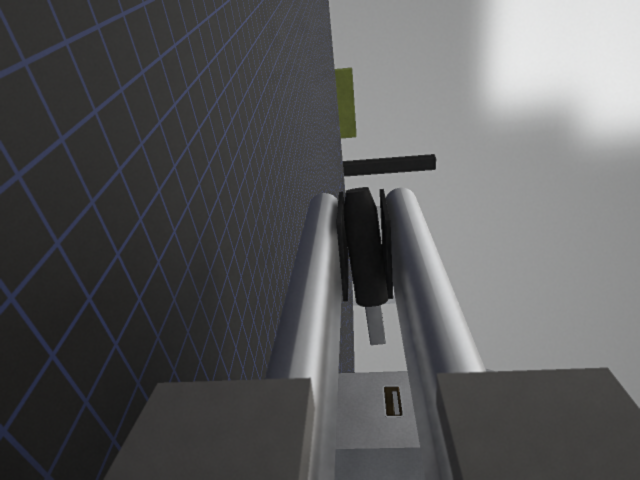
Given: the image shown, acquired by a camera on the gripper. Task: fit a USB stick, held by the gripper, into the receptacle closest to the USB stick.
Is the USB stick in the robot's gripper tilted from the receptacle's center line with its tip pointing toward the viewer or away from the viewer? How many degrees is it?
11 deg toward

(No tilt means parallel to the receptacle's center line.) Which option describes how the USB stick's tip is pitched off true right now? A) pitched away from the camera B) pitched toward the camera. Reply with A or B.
B

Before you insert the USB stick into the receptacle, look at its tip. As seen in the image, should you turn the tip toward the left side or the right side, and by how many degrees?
The left side, 5 degrees

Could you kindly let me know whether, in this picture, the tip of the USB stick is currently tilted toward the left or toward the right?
The tip is tilted toward the right.

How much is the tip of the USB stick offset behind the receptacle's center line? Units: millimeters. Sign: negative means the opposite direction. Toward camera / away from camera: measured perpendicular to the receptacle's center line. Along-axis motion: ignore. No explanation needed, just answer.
1

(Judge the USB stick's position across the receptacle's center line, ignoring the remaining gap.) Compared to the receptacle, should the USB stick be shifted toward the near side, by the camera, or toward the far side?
Toward the near side, 1 mm.
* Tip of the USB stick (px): x=377, y=335
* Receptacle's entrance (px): x=392, y=400
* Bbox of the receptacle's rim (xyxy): [383, 386, 402, 416]
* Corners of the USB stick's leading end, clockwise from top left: x=369, y=328, x=384, y=326, x=386, y=344, x=370, y=345
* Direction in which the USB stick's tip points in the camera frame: [0.15, 0.97, 0.20]
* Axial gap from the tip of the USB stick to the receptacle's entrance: 24 mm
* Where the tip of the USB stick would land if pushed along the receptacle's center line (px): x=380, y=397
